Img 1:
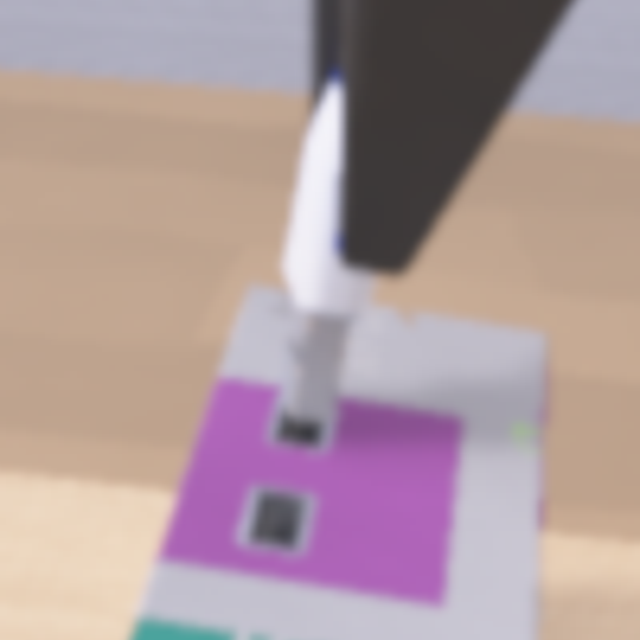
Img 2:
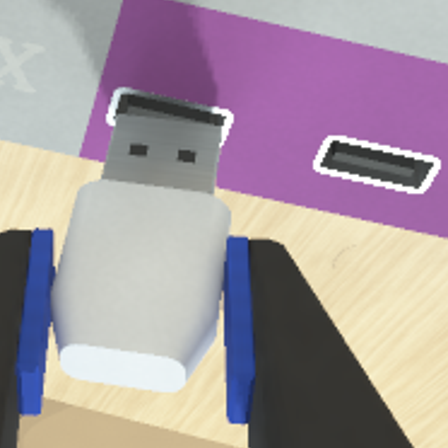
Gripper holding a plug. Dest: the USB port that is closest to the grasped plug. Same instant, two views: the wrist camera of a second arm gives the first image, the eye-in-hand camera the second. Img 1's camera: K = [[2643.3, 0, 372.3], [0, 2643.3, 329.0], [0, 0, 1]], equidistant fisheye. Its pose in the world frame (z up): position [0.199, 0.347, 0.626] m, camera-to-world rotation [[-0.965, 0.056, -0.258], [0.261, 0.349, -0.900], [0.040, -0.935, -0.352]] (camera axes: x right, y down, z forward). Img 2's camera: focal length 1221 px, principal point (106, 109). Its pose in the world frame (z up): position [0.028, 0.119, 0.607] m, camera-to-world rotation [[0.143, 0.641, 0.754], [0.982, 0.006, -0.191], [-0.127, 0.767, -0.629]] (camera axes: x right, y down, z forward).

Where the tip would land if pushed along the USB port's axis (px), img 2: (170, 118)
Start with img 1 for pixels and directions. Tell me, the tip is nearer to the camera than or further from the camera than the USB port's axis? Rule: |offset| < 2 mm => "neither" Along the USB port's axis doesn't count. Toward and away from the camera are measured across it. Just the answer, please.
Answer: neither
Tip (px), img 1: (304, 402)
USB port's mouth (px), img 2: (169, 118)
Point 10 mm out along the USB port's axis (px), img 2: (163, 183)
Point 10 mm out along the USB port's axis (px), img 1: (315, 333)
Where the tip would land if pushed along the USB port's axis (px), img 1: (301, 421)
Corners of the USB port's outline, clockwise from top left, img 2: (121, 91), (227, 115), (215, 144), (112, 120)
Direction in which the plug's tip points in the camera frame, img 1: [-0.19, 0.94, 0.29]
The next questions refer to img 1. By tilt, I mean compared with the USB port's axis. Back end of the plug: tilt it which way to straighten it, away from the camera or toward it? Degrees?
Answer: Toward the camera, 4°
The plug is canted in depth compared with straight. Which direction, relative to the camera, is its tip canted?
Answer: Toward the camera
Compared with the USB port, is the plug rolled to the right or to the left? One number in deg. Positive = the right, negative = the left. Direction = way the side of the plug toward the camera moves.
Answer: 11
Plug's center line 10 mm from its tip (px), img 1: (321, 312)
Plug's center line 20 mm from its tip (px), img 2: (142, 266)
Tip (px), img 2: (168, 133)
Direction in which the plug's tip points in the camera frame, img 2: [0.17, -0.66, 0.74]
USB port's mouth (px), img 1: (302, 421)
